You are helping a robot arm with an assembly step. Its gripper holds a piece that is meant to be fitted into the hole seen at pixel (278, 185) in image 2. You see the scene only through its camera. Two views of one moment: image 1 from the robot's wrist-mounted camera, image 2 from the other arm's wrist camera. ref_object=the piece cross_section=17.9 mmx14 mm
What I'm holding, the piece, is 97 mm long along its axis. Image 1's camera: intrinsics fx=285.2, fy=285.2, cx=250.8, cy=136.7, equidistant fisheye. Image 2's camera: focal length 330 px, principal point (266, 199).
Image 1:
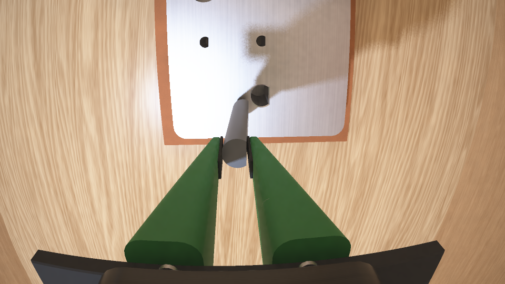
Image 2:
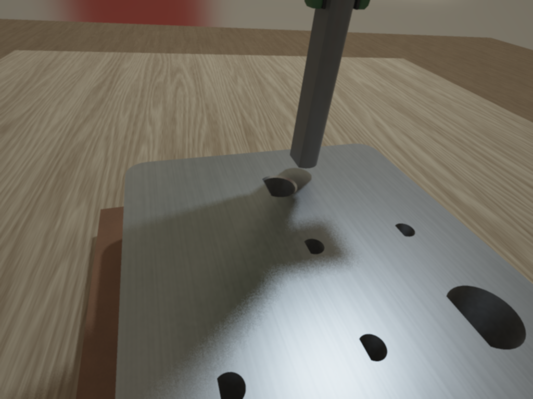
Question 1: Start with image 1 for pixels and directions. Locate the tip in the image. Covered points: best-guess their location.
(242, 109)
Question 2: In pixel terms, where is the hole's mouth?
(261, 95)
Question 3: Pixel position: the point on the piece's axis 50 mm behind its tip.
(240, 127)
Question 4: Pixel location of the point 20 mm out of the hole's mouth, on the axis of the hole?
(263, 100)
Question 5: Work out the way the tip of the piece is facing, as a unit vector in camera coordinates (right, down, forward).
[0.00, -0.35, 0.94]
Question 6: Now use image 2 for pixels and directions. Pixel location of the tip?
(302, 160)
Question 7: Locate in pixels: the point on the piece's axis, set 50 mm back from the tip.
(319, 72)
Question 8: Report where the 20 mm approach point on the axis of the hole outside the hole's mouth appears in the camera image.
(281, 154)
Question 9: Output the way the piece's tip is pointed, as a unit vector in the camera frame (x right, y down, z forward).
[-0.11, 0.81, 0.58]
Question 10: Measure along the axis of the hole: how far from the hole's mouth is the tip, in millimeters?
8.9 mm
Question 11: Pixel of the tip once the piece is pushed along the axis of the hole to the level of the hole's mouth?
(300, 173)
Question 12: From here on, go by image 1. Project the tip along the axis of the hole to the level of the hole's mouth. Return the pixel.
(242, 106)
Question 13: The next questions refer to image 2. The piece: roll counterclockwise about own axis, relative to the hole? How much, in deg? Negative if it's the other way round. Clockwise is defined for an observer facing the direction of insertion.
-1
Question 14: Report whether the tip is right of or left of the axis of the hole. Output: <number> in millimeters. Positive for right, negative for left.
11.8
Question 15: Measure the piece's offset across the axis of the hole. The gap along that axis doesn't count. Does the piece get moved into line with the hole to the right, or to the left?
left
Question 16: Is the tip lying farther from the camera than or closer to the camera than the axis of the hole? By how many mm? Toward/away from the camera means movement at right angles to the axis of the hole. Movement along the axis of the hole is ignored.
farther, 16.1 mm
